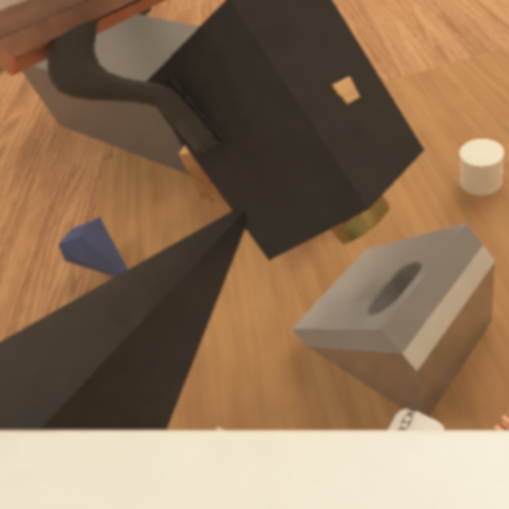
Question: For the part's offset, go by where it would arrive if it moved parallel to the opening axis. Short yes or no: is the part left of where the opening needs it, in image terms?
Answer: No
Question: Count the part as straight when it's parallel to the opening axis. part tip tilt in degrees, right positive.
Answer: -5.1
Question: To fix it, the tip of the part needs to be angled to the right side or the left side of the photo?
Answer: It needs to be angled to the right side.
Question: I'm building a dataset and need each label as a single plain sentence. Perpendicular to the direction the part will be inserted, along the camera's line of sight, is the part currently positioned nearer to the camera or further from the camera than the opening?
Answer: It is positioned further from the camera.
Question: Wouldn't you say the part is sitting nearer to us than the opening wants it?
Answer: No
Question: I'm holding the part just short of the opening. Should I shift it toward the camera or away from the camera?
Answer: I should shift it toward the camera.
